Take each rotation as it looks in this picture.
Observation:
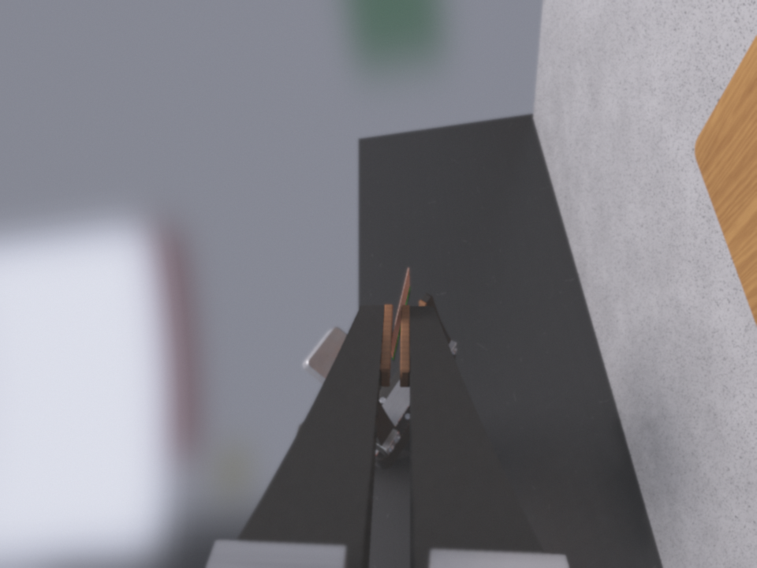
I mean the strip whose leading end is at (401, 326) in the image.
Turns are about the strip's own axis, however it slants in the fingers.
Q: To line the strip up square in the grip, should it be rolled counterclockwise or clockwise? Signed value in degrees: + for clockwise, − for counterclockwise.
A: -12

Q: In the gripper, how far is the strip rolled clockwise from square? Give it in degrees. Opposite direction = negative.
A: 12
